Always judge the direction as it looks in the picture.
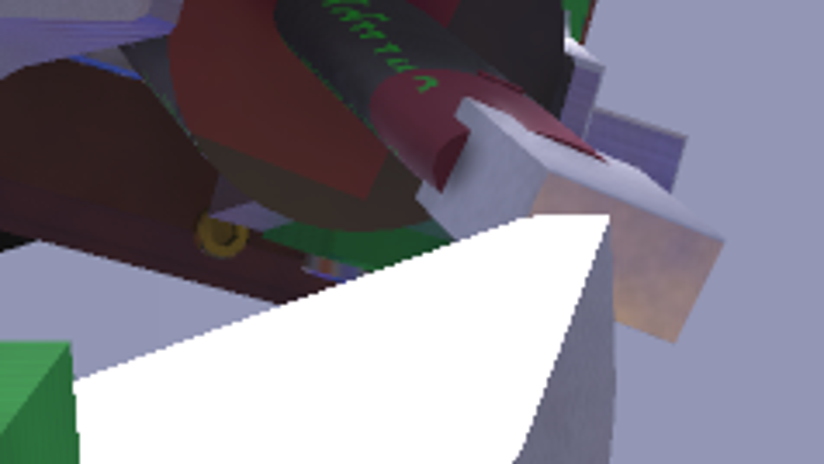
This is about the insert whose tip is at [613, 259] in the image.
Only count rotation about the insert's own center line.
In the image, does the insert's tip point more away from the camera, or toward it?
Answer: Toward
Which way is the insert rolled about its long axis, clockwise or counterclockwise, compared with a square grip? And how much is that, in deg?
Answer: Clockwise, 4.7°
